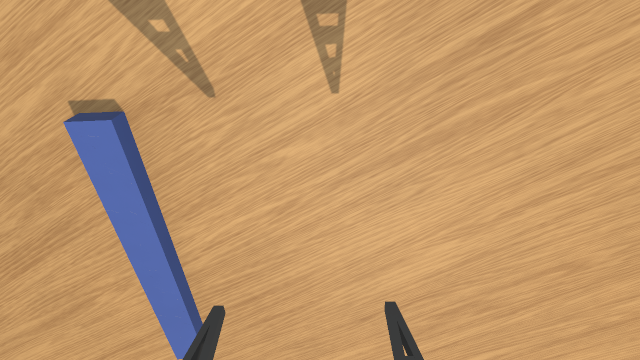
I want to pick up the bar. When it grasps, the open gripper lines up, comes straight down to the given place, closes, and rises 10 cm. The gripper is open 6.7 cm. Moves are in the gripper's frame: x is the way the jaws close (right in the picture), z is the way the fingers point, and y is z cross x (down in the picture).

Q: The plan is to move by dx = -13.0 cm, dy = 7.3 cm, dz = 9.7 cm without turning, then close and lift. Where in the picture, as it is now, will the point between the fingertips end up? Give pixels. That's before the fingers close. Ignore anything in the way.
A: (150, 266)

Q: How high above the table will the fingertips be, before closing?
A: 1.2 cm

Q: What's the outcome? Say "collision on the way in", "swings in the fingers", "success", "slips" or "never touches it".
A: success
